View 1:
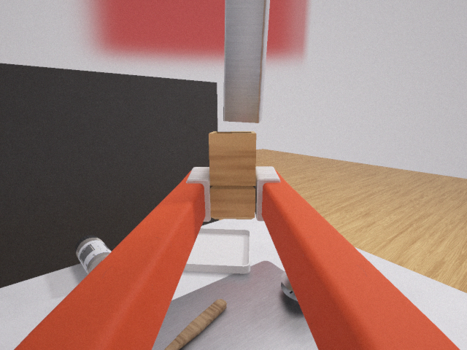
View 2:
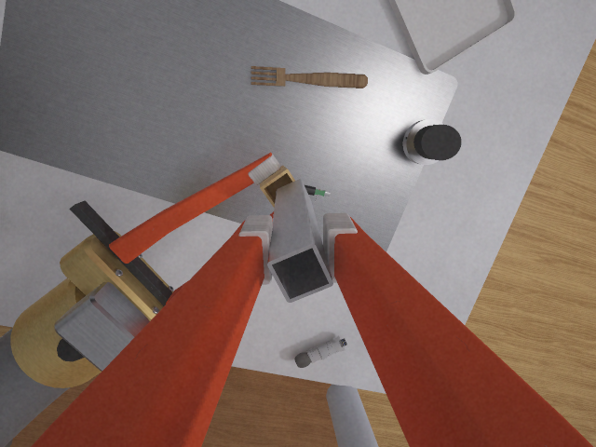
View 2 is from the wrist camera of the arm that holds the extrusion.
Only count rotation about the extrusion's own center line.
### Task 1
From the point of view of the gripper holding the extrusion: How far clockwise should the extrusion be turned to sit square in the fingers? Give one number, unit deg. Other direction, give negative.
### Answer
+23
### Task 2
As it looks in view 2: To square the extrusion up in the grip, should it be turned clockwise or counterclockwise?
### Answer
clockwise
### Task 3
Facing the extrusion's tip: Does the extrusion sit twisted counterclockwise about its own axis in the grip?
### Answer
no
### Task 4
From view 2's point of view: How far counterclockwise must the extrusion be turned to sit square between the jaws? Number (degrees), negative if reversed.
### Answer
-23
